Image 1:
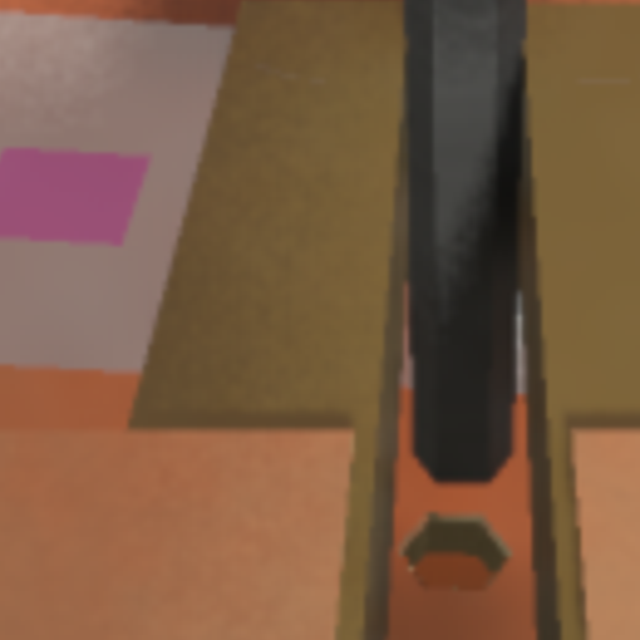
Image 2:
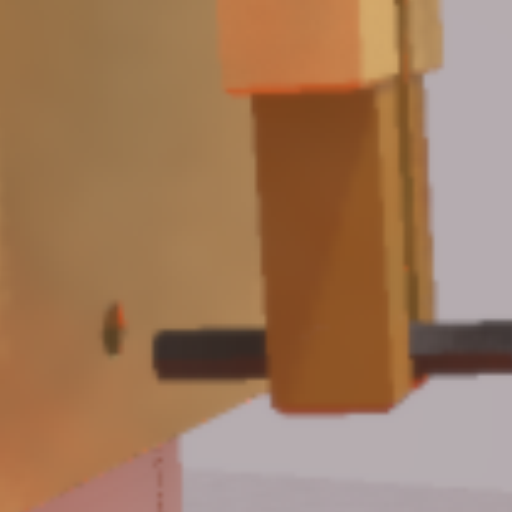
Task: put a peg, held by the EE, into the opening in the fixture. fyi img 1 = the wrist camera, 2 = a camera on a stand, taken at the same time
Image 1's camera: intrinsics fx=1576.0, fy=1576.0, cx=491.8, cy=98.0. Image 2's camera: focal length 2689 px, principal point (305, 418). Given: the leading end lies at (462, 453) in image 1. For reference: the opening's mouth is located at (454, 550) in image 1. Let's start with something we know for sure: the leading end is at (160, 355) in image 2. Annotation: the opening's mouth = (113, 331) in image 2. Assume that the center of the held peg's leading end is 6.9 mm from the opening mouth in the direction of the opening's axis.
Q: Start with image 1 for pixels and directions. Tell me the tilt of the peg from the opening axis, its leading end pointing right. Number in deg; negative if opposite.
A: +4
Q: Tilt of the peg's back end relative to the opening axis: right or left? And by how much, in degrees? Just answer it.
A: Left, 4°
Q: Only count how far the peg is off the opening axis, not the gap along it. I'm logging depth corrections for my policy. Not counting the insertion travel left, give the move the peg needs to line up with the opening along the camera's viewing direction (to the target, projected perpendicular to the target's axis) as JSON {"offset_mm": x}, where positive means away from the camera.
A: {"offset_mm": -3.4}
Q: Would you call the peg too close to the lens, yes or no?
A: No
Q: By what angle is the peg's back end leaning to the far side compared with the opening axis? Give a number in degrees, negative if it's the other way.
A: -2
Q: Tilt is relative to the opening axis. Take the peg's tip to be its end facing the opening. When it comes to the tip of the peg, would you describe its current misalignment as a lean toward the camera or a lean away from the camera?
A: Away
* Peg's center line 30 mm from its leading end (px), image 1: (464, 126)
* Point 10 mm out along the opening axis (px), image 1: (464, 453)
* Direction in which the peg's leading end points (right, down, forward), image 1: [-0.01, 0.86, 0.51]
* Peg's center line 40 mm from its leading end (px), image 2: (437, 349)
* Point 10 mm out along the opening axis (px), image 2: (179, 332)
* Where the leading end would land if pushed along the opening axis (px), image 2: (114, 355)
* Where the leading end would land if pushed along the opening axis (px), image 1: (456, 519)
